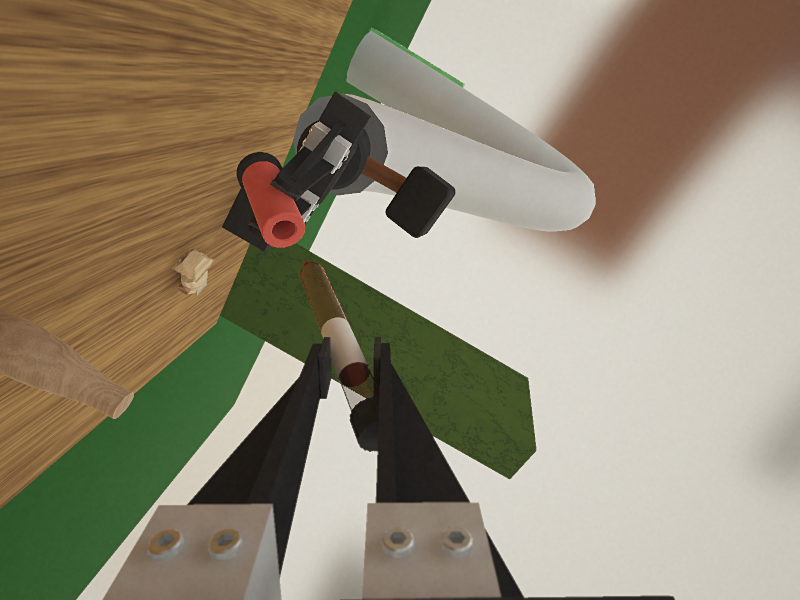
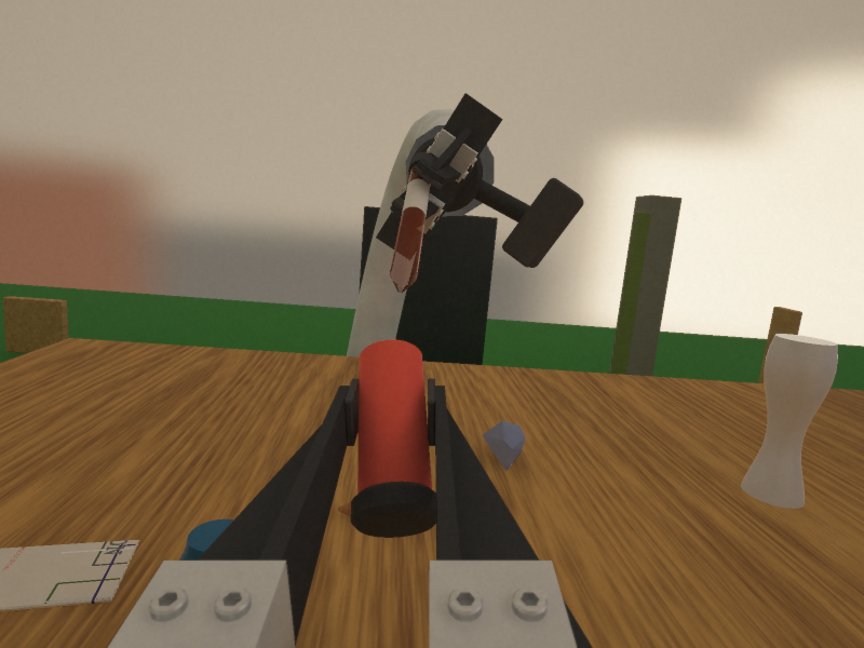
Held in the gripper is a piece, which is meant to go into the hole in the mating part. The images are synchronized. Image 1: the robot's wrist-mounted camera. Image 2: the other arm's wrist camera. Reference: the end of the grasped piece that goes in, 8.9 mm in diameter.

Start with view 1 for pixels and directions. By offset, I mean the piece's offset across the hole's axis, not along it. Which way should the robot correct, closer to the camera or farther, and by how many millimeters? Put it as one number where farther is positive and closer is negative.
+1.8 mm
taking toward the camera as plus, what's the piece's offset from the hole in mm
+1.8 mm
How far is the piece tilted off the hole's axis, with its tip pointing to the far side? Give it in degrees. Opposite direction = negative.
+12.9
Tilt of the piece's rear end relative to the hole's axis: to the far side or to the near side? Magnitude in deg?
12.9 degrees to the near side
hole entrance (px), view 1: (284, 231)
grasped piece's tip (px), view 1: (307, 262)
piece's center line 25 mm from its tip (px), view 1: (322, 298)
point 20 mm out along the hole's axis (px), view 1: (297, 262)
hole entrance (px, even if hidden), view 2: (390, 357)
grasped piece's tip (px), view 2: (400, 290)
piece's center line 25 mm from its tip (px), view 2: (408, 244)
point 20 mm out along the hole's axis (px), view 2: (388, 303)
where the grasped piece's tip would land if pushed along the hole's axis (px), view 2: (404, 354)
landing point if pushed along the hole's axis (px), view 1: (290, 224)
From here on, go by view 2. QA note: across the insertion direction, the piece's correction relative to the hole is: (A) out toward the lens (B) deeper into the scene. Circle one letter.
B
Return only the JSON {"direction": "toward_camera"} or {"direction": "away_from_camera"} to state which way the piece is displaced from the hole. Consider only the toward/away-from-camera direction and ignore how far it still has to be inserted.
{"direction": "toward_camera"}
